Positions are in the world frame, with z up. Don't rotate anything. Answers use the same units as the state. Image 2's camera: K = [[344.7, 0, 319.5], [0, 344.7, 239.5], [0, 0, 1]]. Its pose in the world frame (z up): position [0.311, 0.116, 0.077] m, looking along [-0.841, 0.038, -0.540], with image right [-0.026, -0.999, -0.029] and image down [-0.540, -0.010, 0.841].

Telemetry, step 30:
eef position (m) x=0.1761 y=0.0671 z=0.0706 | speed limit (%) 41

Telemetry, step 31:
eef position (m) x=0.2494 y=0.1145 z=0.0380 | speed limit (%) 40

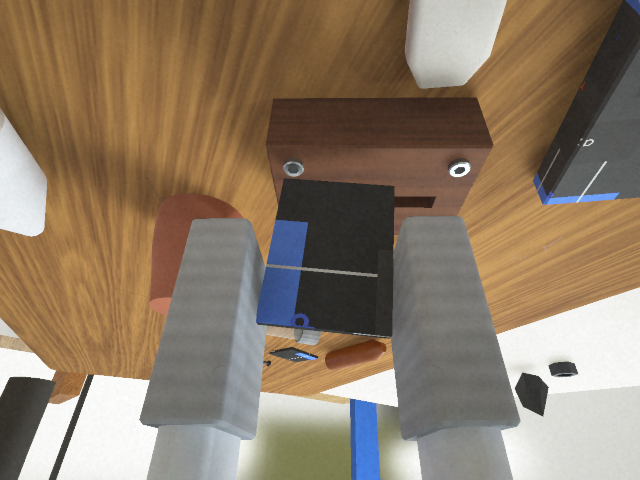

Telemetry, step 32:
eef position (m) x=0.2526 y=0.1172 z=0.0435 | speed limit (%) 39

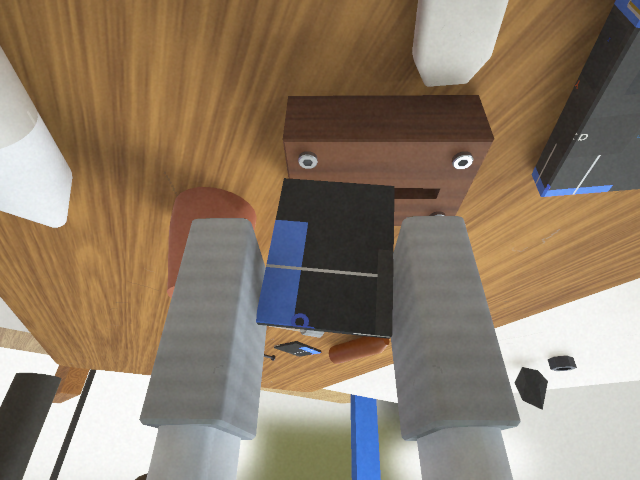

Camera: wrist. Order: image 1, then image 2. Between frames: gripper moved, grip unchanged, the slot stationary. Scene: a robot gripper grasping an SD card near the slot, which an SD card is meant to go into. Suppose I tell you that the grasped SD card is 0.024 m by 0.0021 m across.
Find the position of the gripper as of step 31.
x=0.2494 y=0.1145 z=0.0380
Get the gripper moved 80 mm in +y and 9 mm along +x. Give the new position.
x=0.2616 y=0.1972 z=0.0435
